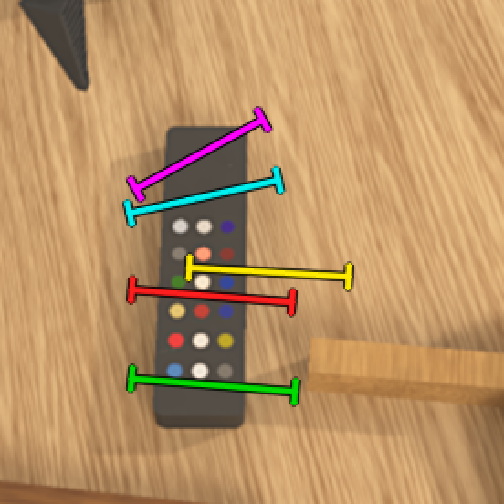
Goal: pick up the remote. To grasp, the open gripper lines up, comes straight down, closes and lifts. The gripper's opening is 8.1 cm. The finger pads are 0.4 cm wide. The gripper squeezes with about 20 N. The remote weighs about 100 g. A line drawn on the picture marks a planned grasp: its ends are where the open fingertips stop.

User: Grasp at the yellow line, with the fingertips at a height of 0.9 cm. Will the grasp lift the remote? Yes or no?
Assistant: No
